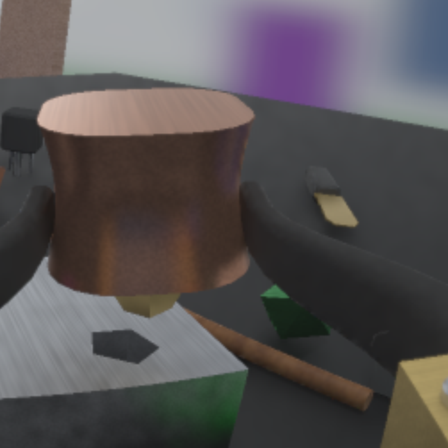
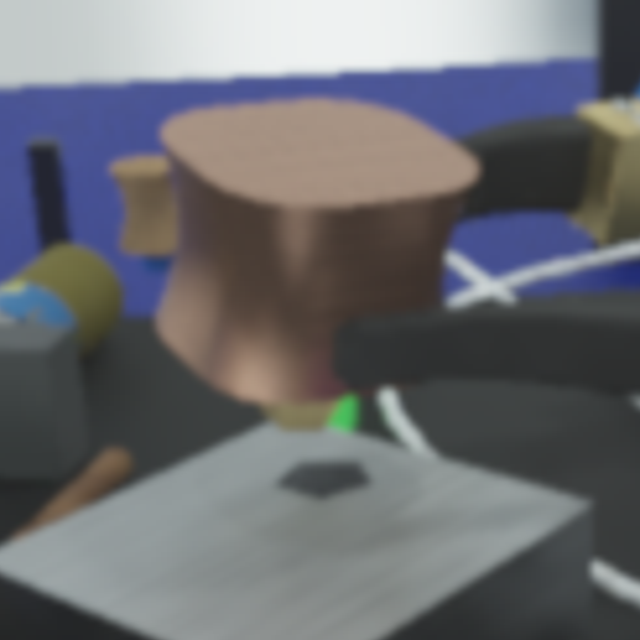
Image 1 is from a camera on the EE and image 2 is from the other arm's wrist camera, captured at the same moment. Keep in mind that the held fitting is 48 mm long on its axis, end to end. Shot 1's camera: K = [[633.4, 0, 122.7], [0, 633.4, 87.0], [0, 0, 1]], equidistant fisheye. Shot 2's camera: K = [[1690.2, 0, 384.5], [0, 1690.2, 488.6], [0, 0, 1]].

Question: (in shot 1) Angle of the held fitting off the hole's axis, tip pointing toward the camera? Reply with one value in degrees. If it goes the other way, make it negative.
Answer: -5
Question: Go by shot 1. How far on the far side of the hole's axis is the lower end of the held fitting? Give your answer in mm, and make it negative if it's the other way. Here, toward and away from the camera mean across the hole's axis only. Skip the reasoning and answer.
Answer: 2.7
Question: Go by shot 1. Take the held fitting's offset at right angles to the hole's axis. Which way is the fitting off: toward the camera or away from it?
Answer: Away from the camera, 2.7 mm.
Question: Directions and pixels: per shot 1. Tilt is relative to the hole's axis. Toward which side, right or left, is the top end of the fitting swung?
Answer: left
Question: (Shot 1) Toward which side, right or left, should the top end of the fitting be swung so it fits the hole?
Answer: right
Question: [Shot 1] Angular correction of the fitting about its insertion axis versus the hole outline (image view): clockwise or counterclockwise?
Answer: counterclockwise
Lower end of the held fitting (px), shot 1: [147, 305]
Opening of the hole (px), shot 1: [122, 345]
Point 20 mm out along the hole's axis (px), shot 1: [133, 270]
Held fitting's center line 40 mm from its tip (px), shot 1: [144, 145]
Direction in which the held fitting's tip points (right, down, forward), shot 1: [0.03, 0.98, 0.18]
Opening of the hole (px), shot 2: [325, 477]
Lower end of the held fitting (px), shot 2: [298, 417]
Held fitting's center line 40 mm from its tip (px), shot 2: [315, 199]
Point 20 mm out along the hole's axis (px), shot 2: [318, 369]
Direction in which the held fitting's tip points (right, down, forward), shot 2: [-0.09, 0.86, 0.51]
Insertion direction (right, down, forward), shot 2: [0.04, 0.91, 0.42]
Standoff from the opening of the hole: 10.3 mm
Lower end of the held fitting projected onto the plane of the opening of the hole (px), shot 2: [302, 471]
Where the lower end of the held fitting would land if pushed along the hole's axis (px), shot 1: [141, 342]
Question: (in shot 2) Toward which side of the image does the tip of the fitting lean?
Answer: Left
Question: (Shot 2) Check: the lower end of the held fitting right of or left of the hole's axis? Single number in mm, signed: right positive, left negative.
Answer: -4.0
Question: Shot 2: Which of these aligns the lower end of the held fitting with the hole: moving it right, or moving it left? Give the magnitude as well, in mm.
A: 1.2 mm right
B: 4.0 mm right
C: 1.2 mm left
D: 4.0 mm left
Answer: B
